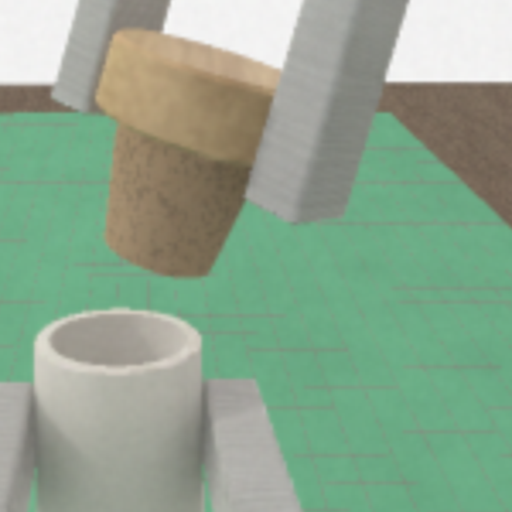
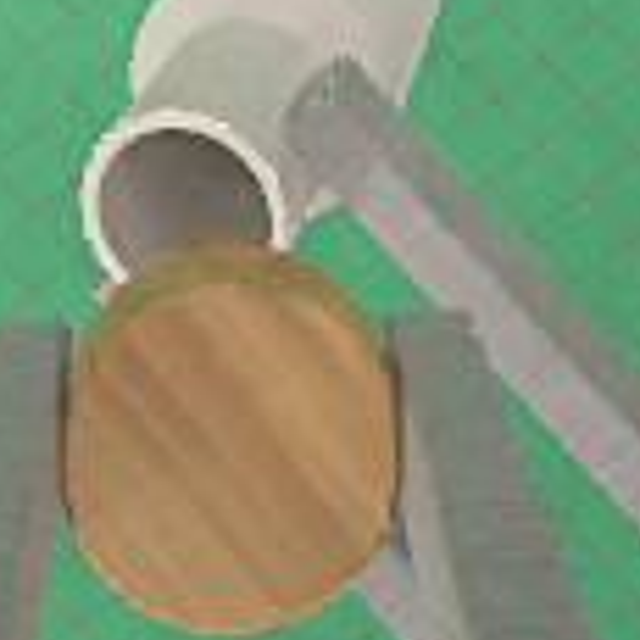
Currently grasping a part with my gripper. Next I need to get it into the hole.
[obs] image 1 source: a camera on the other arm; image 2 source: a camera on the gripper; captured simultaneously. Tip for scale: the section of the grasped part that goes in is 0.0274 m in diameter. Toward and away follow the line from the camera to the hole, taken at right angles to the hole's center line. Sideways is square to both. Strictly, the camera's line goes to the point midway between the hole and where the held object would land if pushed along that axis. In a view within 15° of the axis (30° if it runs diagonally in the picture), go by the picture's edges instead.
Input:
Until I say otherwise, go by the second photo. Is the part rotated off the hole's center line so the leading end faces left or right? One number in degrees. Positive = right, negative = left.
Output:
-11
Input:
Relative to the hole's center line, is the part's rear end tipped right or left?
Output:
right
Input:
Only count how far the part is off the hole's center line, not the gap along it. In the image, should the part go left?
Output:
Yes
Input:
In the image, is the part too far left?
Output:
No
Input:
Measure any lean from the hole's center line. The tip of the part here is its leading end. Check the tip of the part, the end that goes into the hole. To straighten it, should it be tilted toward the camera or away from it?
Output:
Toward the camera
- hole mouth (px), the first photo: [118, 337]
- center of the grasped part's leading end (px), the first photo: [157, 251]
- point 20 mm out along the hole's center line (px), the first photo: [116, 236]
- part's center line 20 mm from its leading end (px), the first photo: [186, 151]
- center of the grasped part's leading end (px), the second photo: [227, 310]
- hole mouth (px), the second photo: [183, 216]
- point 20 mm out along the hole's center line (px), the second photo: [140, 286]
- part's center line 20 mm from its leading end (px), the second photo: [229, 382]
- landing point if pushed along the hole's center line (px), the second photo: [263, 238]
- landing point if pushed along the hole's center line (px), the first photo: [158, 357]
